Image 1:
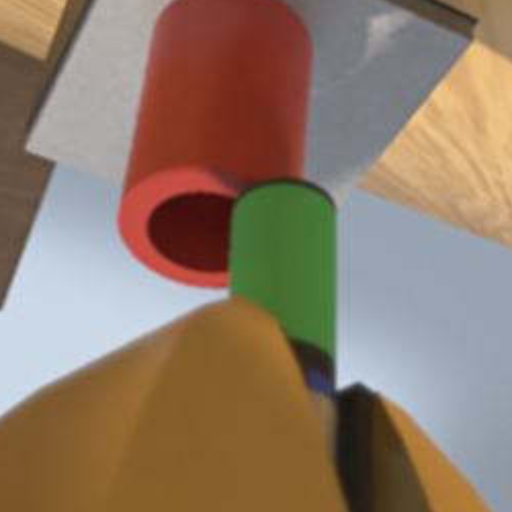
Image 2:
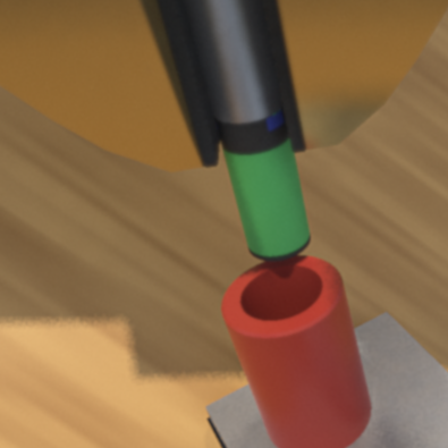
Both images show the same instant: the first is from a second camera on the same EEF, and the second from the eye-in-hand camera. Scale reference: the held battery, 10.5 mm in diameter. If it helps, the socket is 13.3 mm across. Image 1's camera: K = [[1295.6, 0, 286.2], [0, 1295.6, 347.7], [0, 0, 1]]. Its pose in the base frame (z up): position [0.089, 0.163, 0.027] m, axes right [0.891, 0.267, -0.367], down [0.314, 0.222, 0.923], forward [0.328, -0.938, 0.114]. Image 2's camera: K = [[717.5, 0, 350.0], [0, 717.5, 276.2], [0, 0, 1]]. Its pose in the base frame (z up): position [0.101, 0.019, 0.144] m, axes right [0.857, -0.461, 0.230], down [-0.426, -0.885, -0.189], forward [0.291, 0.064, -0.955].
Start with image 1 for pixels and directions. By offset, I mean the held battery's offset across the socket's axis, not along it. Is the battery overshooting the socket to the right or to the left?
right
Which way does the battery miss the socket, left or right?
right
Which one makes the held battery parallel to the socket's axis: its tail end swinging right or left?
left
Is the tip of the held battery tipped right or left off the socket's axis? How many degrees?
left, 2°
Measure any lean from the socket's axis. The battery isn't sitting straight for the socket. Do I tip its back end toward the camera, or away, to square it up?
Toward
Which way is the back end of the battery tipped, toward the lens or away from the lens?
Away from the lens
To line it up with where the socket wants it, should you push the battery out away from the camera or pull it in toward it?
Push out
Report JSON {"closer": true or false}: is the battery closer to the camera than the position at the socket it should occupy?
{"closer": true}
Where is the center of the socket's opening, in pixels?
(207, 233)
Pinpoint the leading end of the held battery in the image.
(285, 208)
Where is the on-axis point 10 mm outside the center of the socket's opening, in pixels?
(197, 307)
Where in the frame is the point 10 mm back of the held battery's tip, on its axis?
(282, 287)
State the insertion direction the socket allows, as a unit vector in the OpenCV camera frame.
[0.06, -0.80, 0.59]
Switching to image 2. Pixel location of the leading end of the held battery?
(280, 244)
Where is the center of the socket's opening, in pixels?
(281, 292)
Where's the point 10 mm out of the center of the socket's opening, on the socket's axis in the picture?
(265, 240)
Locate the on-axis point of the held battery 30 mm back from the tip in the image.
(240, 71)
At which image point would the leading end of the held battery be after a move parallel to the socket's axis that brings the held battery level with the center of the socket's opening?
(282, 252)
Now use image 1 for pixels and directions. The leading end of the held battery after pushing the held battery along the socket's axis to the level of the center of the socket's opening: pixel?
(286, 196)
